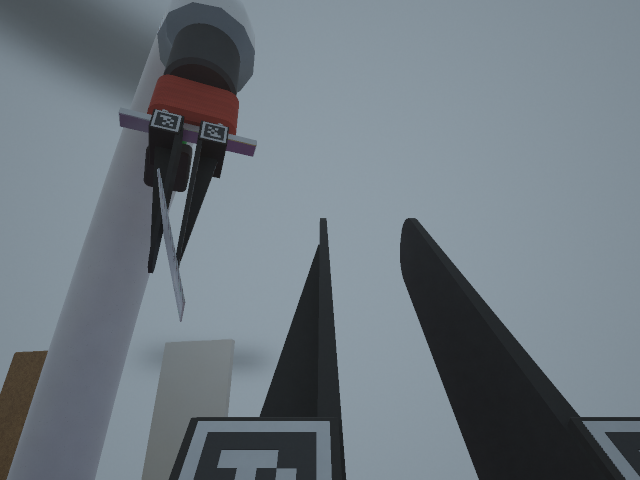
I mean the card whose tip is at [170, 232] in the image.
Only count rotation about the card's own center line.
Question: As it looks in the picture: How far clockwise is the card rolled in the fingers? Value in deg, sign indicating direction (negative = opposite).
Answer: -19.0

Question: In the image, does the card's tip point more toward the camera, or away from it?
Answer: toward

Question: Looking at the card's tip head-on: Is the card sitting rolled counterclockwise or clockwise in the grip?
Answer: counterclockwise

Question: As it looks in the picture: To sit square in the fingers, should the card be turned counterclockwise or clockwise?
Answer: clockwise

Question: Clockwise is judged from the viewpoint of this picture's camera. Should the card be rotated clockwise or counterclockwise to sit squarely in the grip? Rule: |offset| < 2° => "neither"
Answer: clockwise
